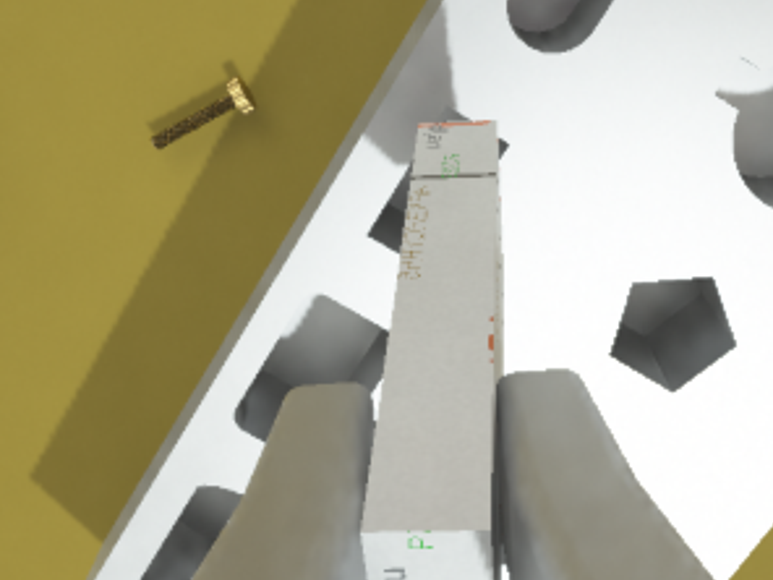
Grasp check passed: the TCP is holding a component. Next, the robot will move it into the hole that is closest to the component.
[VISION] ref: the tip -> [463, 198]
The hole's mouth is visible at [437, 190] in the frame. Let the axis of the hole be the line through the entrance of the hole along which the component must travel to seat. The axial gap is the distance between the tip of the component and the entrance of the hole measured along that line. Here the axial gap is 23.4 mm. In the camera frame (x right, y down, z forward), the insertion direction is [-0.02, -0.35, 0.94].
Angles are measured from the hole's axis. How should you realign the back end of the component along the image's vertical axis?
Tilt it up

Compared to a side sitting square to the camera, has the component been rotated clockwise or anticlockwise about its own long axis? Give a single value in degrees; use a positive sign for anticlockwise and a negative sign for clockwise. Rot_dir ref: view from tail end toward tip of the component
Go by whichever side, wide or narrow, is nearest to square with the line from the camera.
7

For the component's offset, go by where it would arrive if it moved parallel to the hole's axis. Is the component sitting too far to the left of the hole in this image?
No

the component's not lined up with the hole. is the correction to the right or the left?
to the left

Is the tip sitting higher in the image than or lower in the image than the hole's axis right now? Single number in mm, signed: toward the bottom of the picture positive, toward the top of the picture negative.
-4.8

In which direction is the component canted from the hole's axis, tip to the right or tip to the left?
right

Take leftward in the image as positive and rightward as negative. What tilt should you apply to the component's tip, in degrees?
4°

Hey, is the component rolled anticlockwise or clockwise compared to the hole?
anticlockwise

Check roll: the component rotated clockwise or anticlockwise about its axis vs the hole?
anticlockwise
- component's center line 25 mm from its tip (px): [457, 290]
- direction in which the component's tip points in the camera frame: [0.05, -0.57, 0.82]
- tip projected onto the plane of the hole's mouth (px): [457, 162]
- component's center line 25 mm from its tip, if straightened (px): [470, 248]
